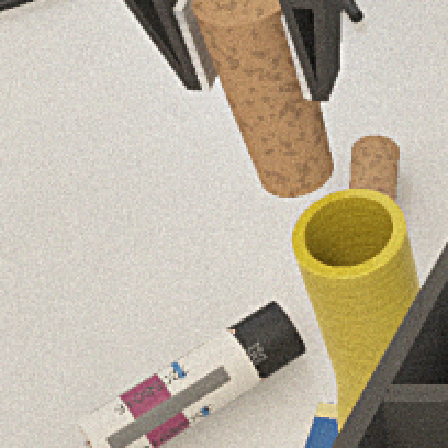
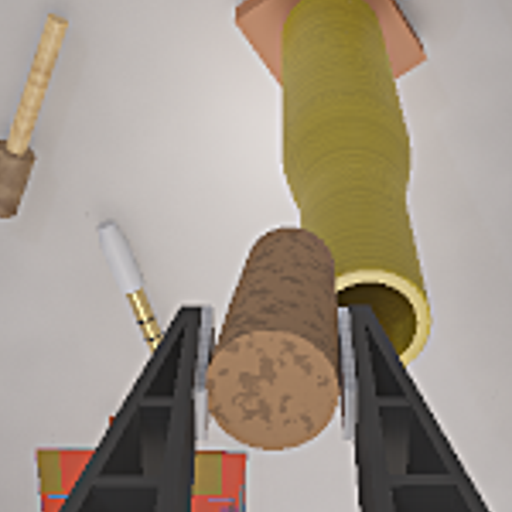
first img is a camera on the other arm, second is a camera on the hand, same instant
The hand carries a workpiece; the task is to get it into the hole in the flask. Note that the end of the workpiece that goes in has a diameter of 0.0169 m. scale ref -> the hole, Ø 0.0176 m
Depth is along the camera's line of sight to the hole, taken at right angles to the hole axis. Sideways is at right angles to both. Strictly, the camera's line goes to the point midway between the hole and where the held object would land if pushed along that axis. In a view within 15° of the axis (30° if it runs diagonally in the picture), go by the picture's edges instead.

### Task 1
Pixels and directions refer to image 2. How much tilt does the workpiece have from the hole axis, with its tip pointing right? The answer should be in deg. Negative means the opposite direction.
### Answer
+3.0
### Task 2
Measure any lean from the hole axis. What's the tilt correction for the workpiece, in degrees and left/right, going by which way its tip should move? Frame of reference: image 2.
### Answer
3.0° left
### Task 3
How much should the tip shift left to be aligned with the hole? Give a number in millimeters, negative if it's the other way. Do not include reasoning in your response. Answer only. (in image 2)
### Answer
-13
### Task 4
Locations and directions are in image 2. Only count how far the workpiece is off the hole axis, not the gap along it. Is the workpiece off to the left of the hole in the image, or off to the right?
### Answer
It's off to the left.
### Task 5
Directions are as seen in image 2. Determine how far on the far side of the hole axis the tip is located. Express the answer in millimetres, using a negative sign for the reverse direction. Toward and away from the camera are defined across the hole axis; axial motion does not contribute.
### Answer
-13
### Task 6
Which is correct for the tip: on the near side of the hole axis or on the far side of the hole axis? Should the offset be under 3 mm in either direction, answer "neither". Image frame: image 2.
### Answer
near side
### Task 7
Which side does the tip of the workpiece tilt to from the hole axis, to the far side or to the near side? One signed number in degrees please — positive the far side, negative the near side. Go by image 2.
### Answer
+6.8
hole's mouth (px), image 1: x=348, y=231
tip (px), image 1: x=297, y=172
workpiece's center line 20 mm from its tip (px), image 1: x=274, y=99
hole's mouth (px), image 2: x=367, y=325
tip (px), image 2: x=290, y=268
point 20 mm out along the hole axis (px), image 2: x=375, y=388
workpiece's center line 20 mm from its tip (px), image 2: x=283, y=316
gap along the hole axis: 2 mm
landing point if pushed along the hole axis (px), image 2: x=290, y=263
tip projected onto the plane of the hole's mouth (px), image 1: x=299, y=178
